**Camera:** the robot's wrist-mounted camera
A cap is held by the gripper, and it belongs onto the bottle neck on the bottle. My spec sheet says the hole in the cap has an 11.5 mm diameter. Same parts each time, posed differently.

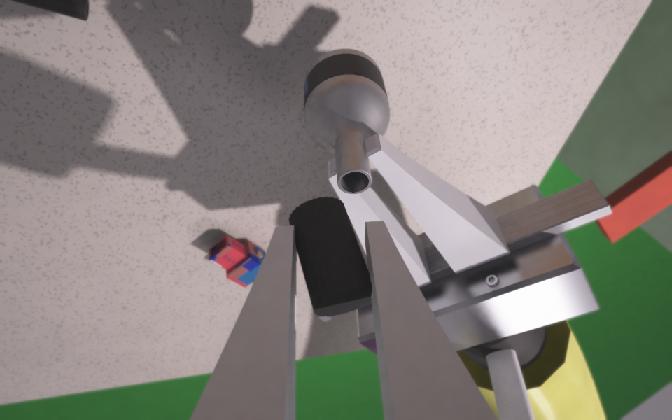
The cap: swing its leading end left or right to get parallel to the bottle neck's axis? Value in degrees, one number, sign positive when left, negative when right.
-13.3
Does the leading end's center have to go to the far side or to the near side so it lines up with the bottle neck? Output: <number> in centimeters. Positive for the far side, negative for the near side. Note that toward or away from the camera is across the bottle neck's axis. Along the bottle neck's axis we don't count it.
-0.21
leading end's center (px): [316, 214]

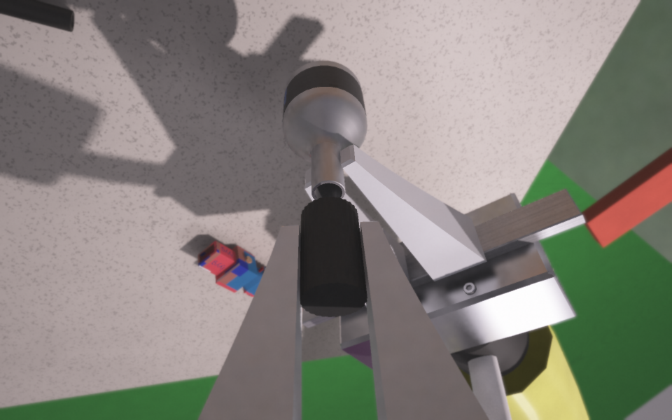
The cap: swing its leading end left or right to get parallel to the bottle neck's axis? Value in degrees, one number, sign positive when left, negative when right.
0.0
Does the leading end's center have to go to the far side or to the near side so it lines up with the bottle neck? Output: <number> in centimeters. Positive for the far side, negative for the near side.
0.00
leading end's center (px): [329, 216]

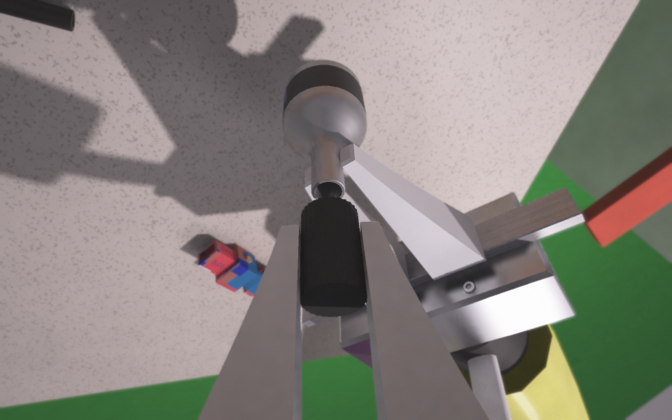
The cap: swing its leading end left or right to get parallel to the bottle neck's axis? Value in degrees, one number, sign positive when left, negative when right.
0.0
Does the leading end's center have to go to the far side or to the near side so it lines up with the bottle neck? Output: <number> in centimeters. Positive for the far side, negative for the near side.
0.00
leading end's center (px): [329, 216]

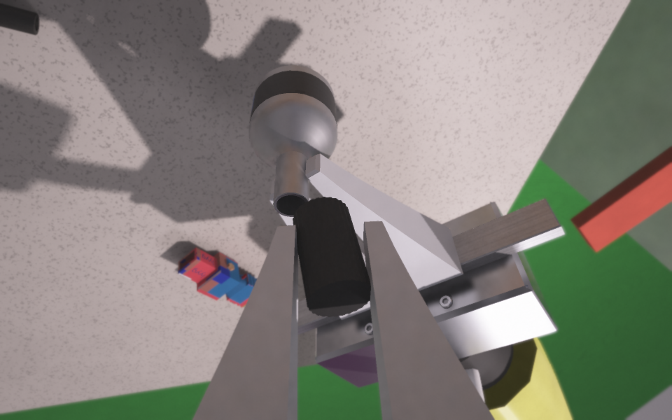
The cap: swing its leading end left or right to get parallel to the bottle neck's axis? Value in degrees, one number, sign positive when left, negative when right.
-8.5
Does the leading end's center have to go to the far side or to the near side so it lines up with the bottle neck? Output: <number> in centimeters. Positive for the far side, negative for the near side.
-0.14
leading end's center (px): [321, 217]

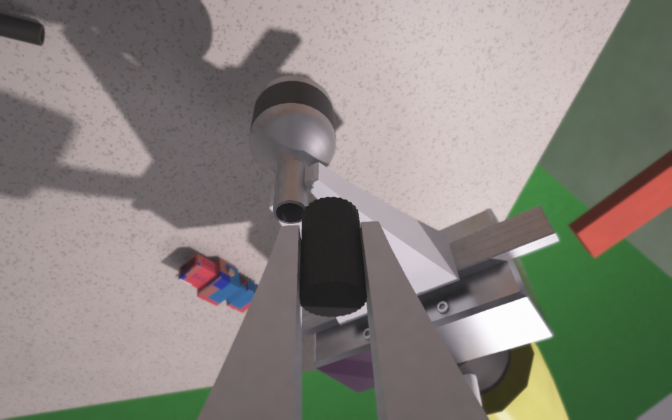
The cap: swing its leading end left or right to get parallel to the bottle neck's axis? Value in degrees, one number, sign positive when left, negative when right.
1.0
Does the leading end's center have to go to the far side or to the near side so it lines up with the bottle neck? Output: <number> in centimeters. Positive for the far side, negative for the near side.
0.22
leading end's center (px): [330, 216]

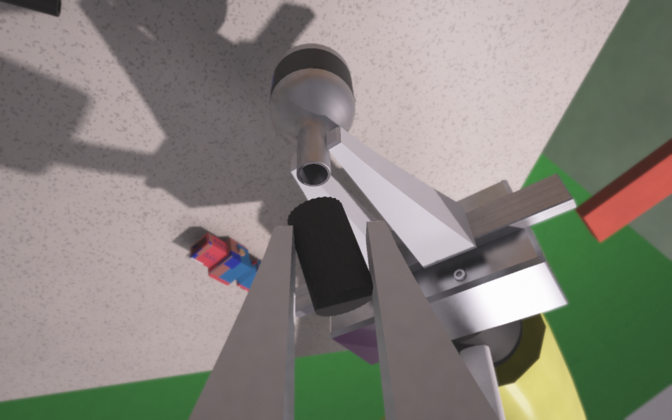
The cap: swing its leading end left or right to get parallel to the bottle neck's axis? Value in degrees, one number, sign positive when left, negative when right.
-15.8
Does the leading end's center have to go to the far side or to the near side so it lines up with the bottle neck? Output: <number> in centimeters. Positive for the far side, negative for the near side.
-0.41
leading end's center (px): [315, 214]

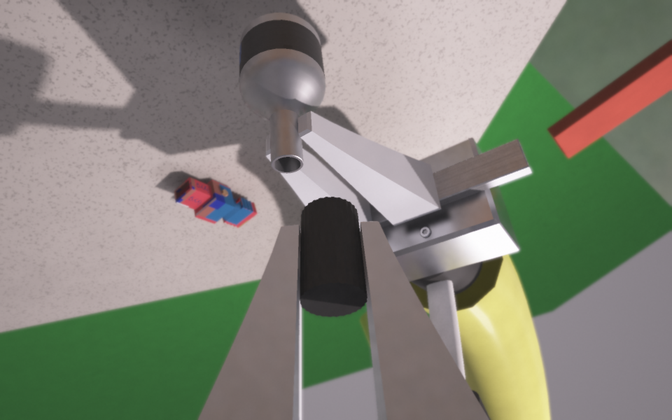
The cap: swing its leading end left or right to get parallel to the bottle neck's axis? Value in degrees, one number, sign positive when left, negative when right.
3.2
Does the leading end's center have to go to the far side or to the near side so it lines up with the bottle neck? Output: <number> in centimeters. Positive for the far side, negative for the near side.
0.34
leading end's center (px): [329, 216]

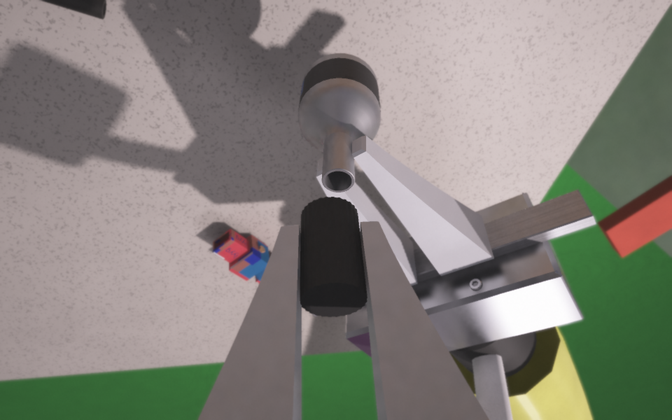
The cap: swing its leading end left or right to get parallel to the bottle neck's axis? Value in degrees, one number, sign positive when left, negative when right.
-3.7
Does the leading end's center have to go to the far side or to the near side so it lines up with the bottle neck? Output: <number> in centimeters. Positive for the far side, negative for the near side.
-0.03
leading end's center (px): [329, 216]
